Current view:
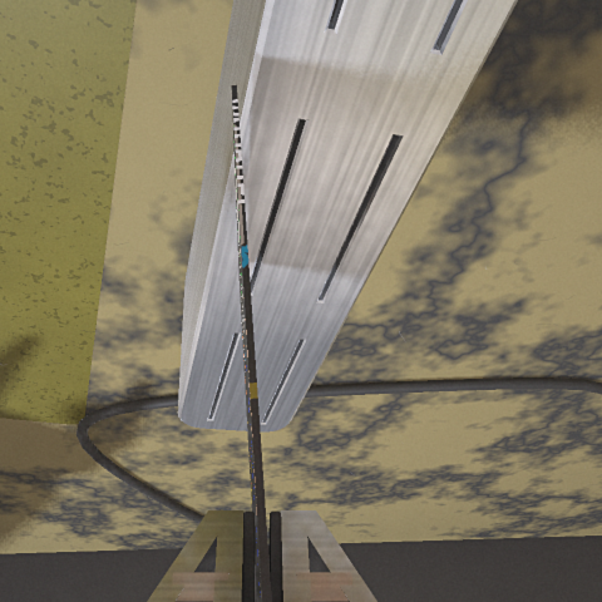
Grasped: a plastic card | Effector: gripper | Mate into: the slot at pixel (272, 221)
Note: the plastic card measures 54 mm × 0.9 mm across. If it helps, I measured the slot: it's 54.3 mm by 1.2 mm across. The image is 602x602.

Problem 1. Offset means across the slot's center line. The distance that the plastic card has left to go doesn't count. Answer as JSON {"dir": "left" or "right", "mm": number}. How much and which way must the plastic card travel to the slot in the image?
{"dir": "right", "mm": 7}
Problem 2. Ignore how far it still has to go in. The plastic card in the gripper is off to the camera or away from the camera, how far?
To the camera, 14 mm.
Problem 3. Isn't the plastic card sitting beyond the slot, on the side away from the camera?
No
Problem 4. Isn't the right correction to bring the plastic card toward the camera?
No
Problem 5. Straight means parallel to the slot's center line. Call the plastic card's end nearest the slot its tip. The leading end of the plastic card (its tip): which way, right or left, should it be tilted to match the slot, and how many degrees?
Right, 2°
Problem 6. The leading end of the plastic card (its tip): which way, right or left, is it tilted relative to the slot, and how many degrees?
Left, 2°
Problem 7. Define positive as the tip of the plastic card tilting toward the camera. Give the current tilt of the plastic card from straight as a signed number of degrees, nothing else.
4
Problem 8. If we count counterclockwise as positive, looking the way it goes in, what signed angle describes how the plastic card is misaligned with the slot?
12°
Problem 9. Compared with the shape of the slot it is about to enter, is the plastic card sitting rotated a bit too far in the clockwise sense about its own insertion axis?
No
